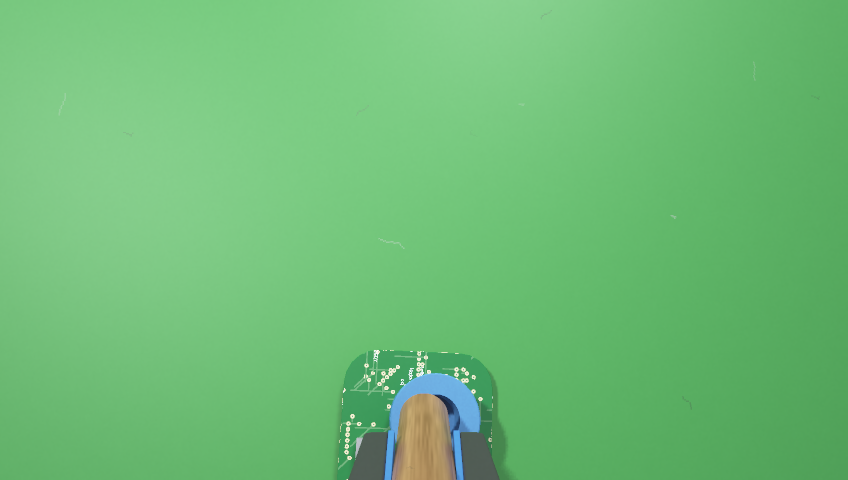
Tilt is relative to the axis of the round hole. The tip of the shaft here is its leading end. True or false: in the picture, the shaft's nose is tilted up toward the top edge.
True
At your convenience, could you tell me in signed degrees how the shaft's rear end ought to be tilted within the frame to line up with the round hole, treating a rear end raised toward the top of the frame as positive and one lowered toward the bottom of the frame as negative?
+18°
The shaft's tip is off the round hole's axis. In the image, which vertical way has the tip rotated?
Up
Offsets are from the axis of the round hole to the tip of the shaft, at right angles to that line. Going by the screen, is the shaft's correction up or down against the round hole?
The correction is down on the screen.
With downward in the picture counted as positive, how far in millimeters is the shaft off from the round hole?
-0.8 mm
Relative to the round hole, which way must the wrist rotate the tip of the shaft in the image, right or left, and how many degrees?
Left, 4 degrees
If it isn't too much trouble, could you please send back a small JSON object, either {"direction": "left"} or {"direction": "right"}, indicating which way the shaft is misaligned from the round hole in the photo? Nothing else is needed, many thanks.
{"direction": "left"}
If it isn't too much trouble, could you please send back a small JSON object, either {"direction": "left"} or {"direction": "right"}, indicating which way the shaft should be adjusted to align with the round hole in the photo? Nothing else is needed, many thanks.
{"direction": "right"}
